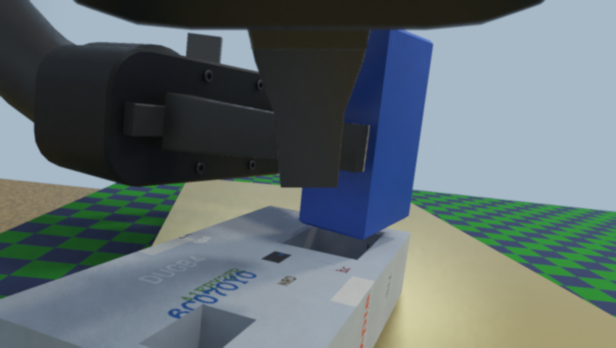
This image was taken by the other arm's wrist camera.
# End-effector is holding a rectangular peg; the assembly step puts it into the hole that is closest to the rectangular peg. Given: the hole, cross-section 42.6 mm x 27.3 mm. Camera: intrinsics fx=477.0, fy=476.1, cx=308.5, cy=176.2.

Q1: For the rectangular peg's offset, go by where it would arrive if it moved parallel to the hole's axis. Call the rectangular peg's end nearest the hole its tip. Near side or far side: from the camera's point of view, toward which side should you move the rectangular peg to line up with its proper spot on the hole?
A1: Near side
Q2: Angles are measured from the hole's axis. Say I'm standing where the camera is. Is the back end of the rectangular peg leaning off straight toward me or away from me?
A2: Toward
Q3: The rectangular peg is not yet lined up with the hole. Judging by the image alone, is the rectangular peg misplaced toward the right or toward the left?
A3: Toward the right
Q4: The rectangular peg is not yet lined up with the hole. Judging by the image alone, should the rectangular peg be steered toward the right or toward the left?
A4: Toward the left
